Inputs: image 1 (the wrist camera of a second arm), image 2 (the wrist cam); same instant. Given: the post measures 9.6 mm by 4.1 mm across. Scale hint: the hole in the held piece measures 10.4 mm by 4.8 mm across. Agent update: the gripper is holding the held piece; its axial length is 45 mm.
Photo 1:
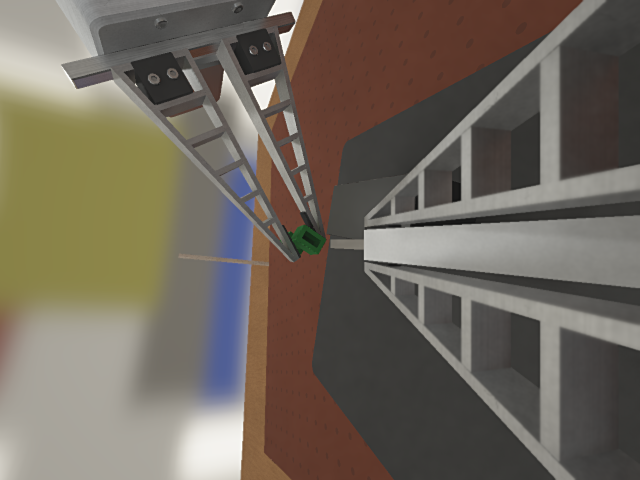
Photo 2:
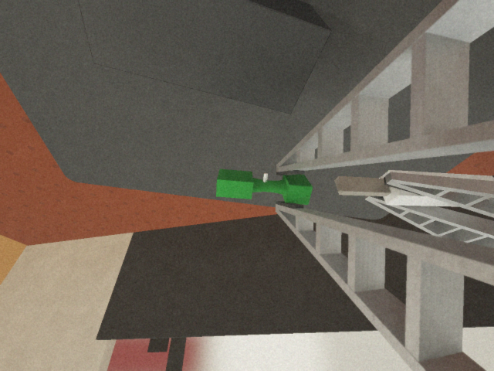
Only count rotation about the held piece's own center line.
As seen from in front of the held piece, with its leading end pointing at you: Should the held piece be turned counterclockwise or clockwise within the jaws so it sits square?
clockwise
